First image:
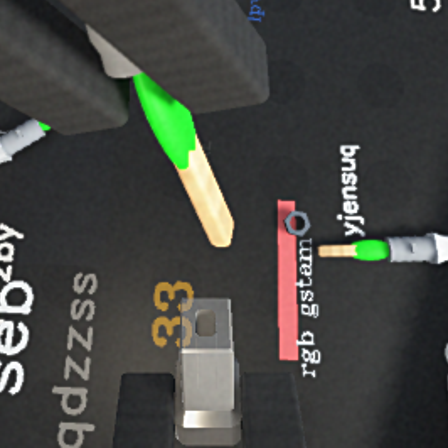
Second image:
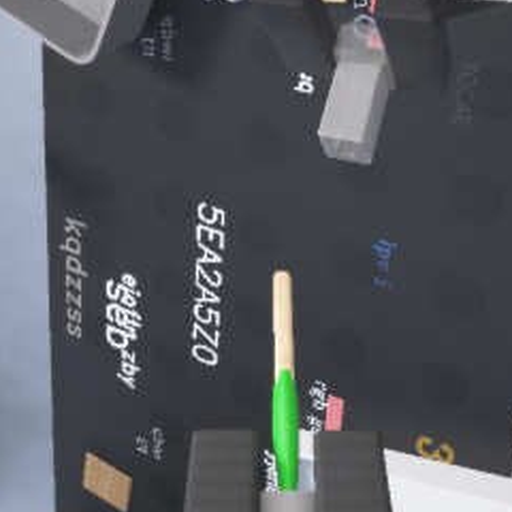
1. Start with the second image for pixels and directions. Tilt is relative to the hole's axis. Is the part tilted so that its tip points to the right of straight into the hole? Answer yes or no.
no
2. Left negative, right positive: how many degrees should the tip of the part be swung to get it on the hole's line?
17°
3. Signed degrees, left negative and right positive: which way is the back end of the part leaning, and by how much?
+17°
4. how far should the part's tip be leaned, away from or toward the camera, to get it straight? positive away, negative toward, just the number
-5°
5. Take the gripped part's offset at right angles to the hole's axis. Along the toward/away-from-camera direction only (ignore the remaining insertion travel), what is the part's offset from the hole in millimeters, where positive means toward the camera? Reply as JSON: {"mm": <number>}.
{"mm": 5}
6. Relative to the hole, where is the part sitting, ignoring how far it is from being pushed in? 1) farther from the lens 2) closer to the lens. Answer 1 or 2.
2
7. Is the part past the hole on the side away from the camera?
No
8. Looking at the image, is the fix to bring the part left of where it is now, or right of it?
The fix is to bring it right.
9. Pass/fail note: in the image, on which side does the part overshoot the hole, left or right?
Left
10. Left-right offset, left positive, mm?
4 mm
